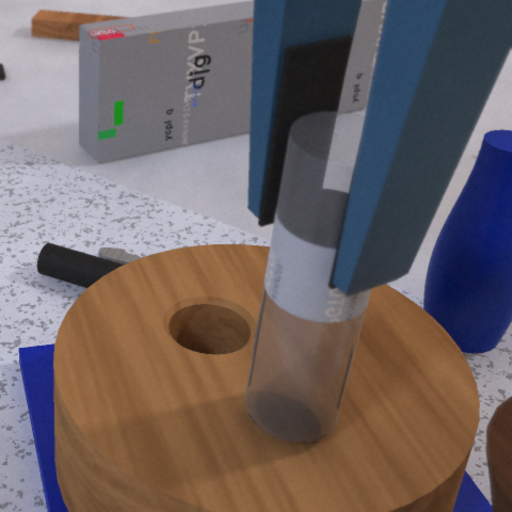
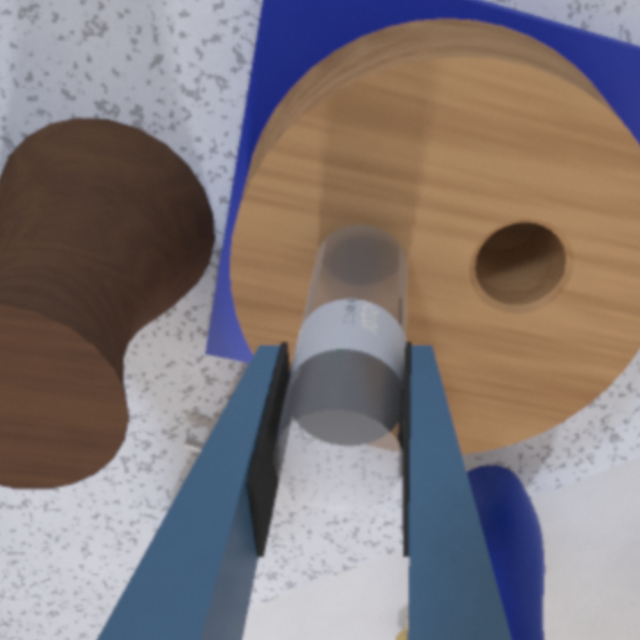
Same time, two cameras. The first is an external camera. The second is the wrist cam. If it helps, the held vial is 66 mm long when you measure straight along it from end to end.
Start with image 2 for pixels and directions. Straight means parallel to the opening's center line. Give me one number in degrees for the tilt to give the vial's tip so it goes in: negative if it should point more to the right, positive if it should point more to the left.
+3°
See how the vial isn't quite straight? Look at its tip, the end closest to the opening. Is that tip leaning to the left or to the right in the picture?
Right
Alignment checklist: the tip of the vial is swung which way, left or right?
right
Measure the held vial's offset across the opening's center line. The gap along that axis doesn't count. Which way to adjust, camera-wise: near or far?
Far.
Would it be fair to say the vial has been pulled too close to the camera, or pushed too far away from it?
pulled
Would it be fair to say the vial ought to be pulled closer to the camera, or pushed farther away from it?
pushed
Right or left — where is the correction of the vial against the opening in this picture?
Right
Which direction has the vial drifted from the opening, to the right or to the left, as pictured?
It has drifted to the left.
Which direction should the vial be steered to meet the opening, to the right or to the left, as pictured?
It should be steered to the right.
